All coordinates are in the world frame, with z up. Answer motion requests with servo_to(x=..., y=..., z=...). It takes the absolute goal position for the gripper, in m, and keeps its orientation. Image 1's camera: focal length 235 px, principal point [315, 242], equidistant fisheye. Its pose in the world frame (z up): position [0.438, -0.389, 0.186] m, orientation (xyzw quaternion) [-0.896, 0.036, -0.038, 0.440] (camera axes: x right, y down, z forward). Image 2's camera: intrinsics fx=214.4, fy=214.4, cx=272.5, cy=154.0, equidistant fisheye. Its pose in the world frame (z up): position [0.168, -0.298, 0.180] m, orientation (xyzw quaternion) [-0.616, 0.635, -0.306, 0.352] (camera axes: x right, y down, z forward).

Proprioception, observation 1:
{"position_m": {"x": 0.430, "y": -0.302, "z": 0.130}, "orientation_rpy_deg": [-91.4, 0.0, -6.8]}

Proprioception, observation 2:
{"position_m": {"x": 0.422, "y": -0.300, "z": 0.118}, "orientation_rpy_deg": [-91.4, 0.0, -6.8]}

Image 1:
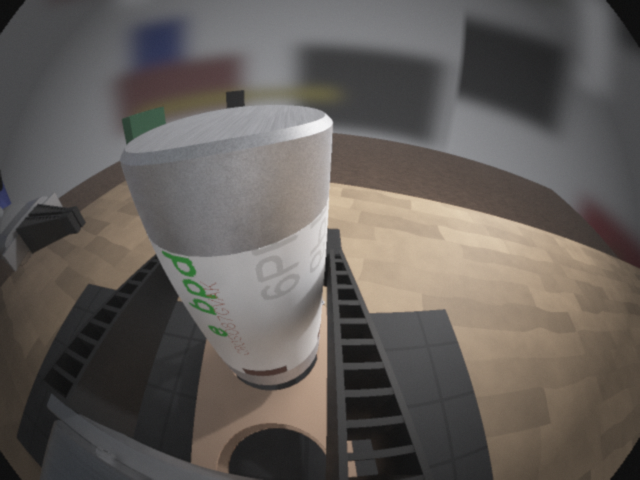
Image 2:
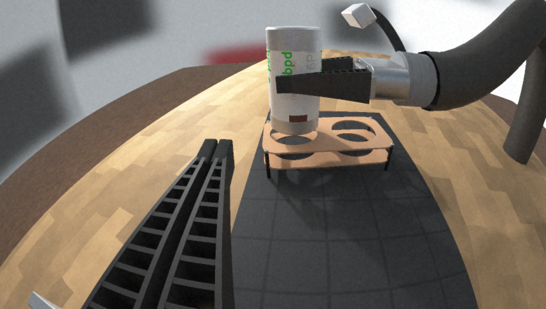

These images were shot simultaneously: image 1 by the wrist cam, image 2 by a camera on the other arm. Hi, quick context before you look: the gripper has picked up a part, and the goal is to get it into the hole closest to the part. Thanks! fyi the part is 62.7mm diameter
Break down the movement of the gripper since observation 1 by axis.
{"x": -0.008, "y": 0.002, "z": -0.012}
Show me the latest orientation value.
[-91.4, 0.0, -6.8]
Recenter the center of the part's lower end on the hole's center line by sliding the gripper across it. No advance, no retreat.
servo_to(x=0.422, y=-0.299, z=0.118)
